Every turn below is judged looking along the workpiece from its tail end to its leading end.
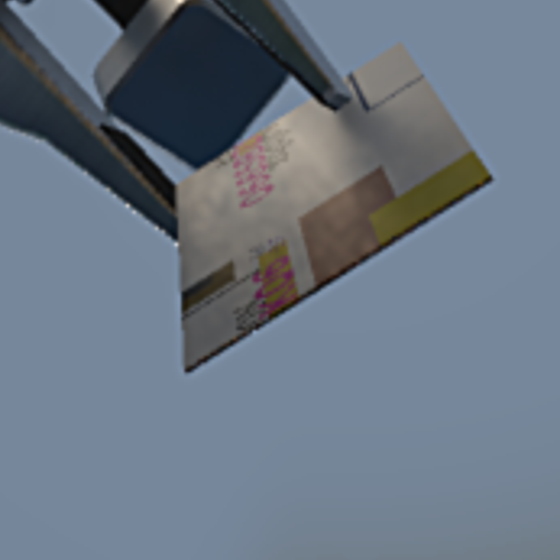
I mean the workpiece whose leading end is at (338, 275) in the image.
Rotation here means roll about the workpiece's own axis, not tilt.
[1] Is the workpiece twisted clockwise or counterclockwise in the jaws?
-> counterclockwise
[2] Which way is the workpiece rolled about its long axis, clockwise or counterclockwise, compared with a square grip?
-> counterclockwise
